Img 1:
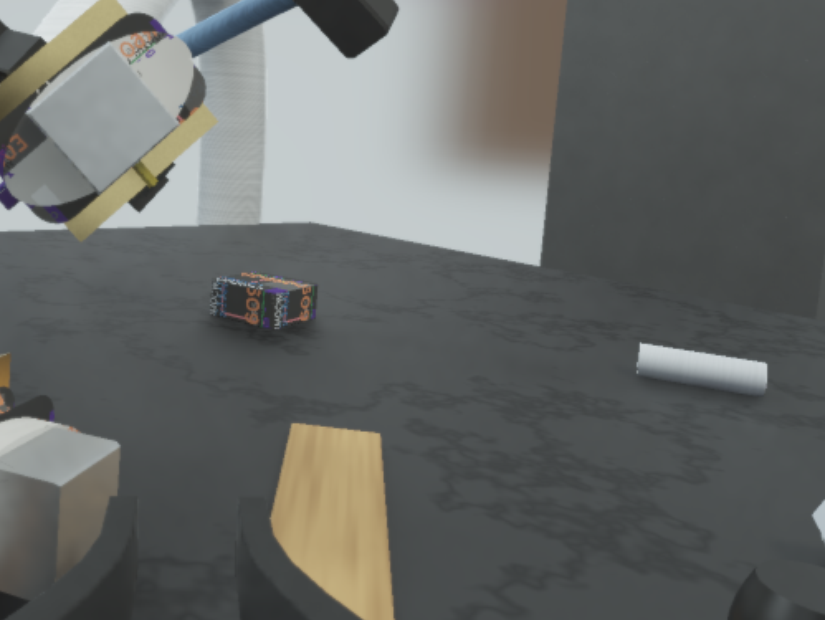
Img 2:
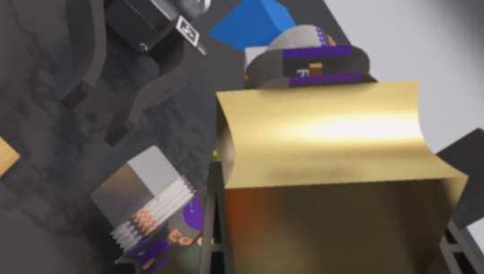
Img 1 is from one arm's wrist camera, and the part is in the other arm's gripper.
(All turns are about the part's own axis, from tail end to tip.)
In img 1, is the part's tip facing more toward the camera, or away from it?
Toward
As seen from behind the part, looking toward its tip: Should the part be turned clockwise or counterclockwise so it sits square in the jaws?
Clockwise
